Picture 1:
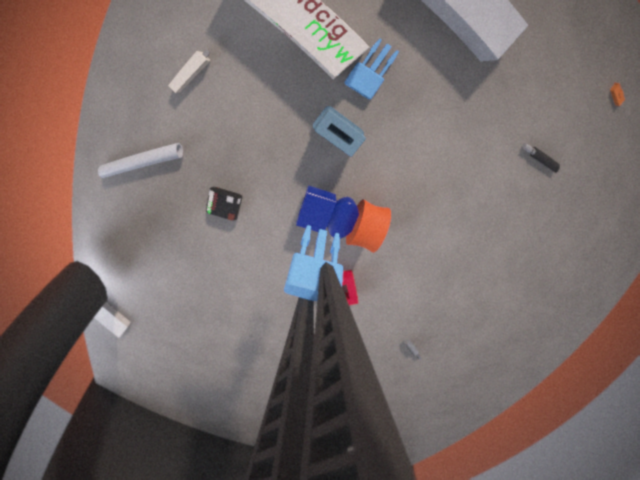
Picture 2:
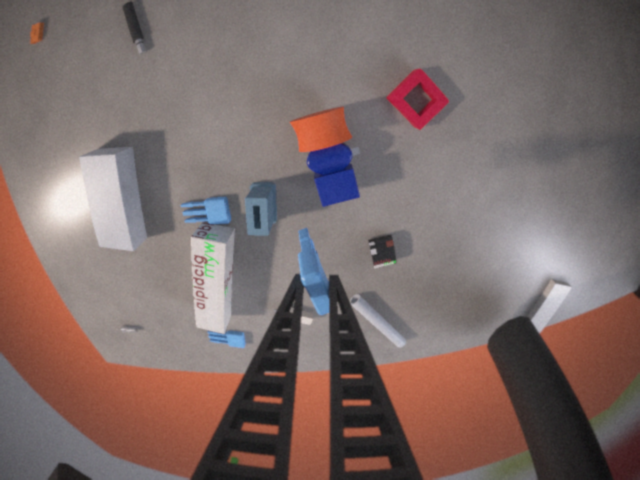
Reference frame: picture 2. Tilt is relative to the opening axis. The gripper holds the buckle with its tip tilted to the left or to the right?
The tip is tilted to the left.
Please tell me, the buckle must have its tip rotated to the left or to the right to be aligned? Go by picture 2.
To the right.
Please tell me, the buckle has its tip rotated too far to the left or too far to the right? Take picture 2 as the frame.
Too far to the left.
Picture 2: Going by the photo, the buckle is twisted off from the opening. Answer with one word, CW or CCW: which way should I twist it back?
CW
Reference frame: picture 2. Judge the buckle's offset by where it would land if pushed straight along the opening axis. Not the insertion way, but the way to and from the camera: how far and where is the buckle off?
25.5 mm too close to the camera
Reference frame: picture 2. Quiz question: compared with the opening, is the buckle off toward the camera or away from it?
Toward it
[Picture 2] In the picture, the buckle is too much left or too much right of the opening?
Too much right
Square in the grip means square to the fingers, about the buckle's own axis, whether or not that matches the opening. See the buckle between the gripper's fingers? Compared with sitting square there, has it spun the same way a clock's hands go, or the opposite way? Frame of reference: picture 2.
It has spun the opposite way to a clock's hands, by 21°.
